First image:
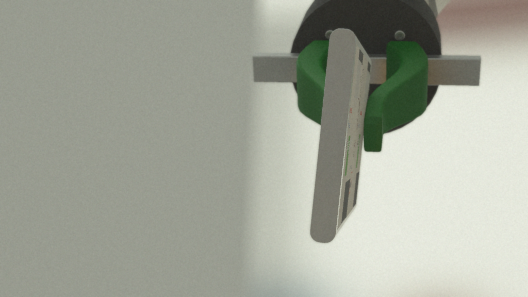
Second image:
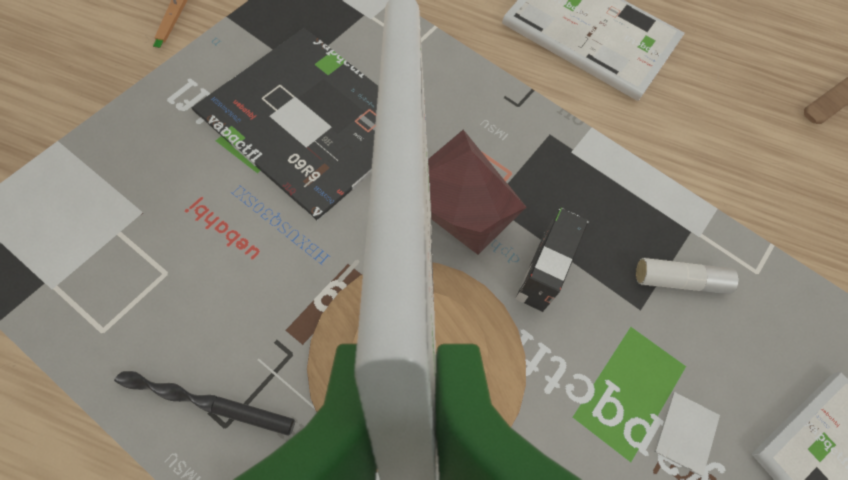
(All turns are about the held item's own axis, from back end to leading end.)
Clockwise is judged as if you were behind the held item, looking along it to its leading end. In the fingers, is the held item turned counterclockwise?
Yes
